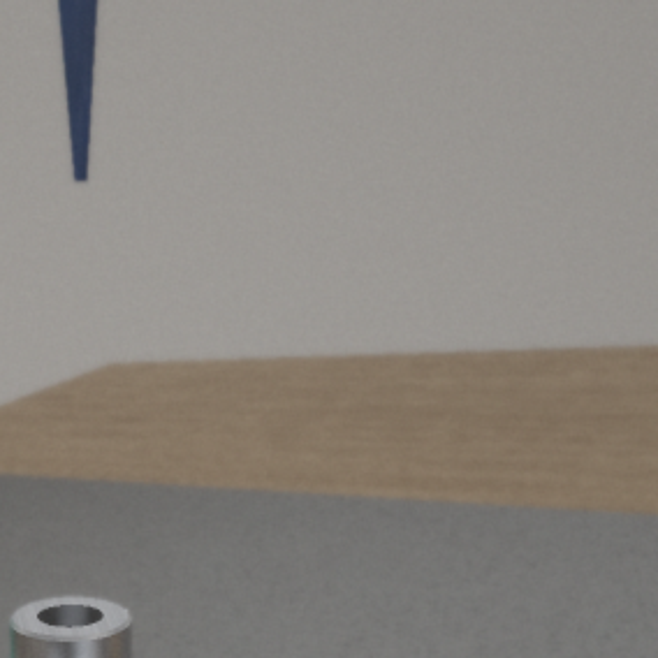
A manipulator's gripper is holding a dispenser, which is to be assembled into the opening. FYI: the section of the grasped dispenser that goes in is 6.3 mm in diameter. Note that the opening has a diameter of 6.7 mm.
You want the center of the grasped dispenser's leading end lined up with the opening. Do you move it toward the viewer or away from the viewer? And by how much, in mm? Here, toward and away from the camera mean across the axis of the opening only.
Toward, 1.3 mm
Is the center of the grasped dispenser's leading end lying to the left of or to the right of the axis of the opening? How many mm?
Right, 1.7 mm
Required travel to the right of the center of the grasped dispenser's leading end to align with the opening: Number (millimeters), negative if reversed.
-1.7
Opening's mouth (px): (70, 615)
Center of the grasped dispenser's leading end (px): (80, 182)
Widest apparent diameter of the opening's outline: 67 px
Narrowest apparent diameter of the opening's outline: 23 px
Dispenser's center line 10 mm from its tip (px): (78, 66)
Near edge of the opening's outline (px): (70, 627)
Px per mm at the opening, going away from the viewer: 3.4
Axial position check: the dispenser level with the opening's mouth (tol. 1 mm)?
No
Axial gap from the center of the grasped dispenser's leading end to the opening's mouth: 41.9 mm
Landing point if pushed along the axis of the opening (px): (87, 610)
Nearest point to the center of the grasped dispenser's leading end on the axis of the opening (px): (61, 182)
